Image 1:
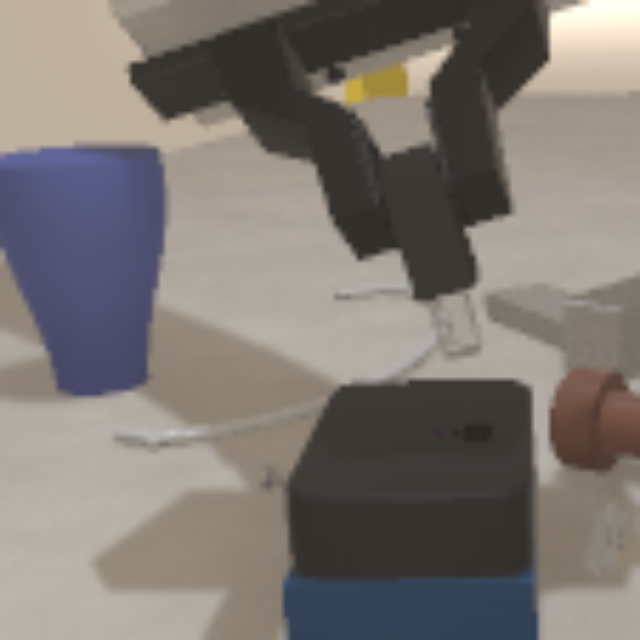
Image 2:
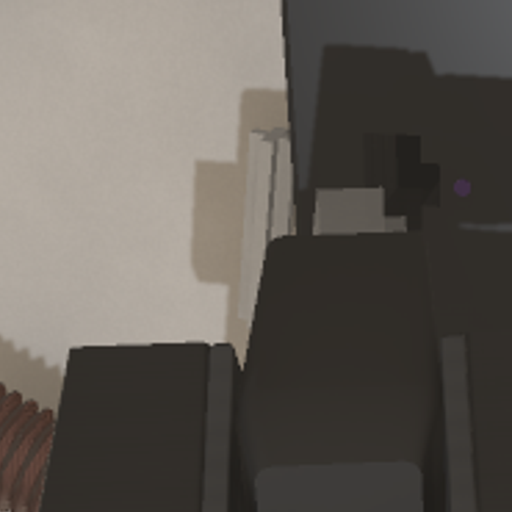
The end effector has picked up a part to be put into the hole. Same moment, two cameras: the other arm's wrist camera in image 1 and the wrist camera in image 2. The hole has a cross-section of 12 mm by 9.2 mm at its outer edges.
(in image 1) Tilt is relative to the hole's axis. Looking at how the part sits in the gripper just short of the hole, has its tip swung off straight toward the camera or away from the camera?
Its tip has swung 4° toward the camera.
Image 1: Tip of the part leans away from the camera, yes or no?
No
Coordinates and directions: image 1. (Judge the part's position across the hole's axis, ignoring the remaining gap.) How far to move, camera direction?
0.8 mm away from the camera.
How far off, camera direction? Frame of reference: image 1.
0.8 mm too close to the camera.
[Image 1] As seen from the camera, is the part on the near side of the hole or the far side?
near
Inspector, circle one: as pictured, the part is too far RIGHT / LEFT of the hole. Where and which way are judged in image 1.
Left
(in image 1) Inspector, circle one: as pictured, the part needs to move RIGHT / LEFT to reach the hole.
Right
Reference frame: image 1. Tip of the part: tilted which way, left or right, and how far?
15° to the right
